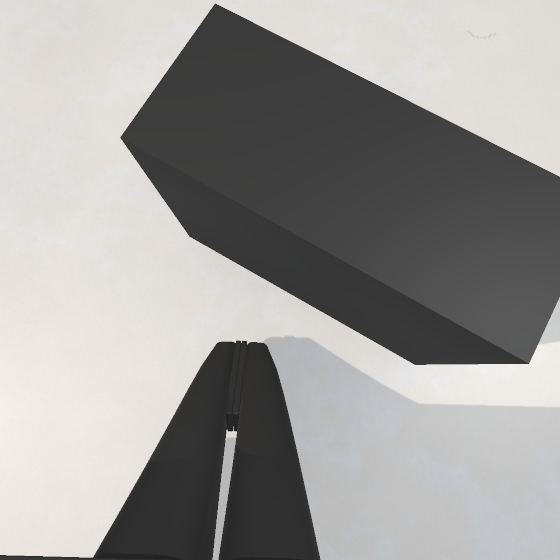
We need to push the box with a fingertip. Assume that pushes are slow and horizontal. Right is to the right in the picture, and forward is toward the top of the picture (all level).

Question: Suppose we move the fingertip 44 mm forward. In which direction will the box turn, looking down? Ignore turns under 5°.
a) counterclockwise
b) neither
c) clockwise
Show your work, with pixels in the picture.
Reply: The push goes from (242, 349) to (243, 190).
In the picture, it goes mostly up.
The center of mass is at (336, 223). Projected to the push's height, it's at (328, 244).
The push's line passes left of the center of mass.
Pushing up, left of the center of mass, turns it clockwise.
Answer: c
